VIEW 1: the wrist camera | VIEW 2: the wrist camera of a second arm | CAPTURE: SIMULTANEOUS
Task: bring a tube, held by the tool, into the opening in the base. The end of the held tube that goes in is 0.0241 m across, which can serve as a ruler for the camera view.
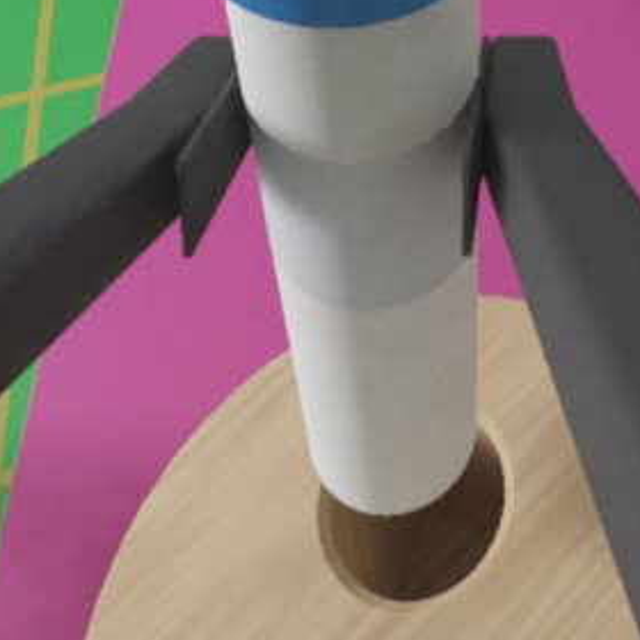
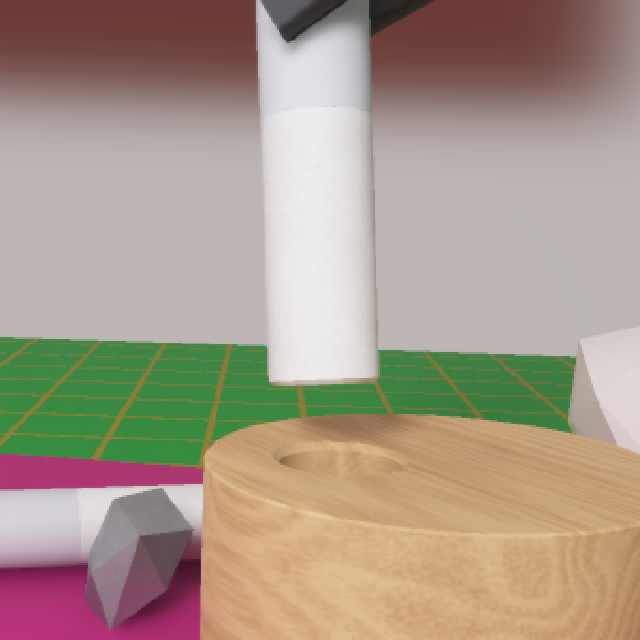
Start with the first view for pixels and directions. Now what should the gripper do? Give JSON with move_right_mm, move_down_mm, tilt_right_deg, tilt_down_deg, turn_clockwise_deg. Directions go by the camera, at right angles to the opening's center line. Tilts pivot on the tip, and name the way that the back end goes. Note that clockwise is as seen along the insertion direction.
{"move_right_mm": 0.2, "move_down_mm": 4.6, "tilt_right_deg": -10, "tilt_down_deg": 6, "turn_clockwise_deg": 0}
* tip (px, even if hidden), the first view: [394, 428]
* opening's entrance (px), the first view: [415, 495]
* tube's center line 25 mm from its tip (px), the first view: [386, 345]
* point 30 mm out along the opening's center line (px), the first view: [369, 431]
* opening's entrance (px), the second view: [341, 457]
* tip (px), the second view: [324, 384]
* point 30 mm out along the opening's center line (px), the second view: [348, 322]
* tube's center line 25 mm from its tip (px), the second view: [320, 269]
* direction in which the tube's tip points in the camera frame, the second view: [0.04, 1.00, 0.05]
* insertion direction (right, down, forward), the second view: [-0.03, 0.97, 0.24]
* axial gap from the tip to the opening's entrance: 16.2 mm
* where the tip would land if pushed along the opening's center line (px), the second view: [320, 456]
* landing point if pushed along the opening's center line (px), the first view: [417, 462]
